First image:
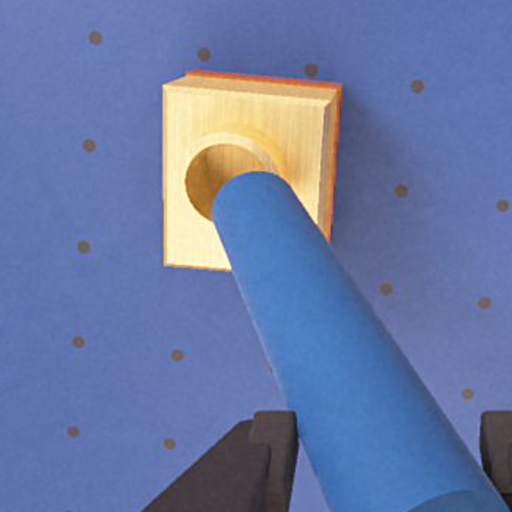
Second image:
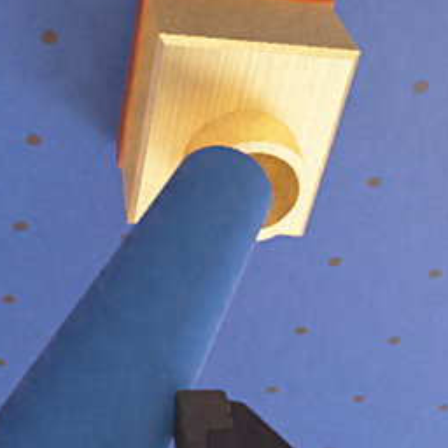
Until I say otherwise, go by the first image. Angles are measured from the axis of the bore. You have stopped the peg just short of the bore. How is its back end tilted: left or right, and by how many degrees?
Right, 22°
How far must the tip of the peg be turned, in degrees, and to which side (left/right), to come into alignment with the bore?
22 degrees, right
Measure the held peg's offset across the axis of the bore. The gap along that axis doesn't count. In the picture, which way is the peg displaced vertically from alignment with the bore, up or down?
Down
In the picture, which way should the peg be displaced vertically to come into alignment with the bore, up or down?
Up
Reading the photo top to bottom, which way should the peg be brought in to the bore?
Toward the top
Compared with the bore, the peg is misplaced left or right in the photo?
Right
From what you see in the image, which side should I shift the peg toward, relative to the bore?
The left
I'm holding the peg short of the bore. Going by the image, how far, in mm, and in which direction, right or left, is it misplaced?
7.6 mm, right
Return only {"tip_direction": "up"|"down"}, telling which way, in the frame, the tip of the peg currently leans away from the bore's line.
{"tip_direction": "up"}
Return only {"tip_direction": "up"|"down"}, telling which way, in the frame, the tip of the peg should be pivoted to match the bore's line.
{"tip_direction": "down"}
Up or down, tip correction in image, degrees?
Down 10°
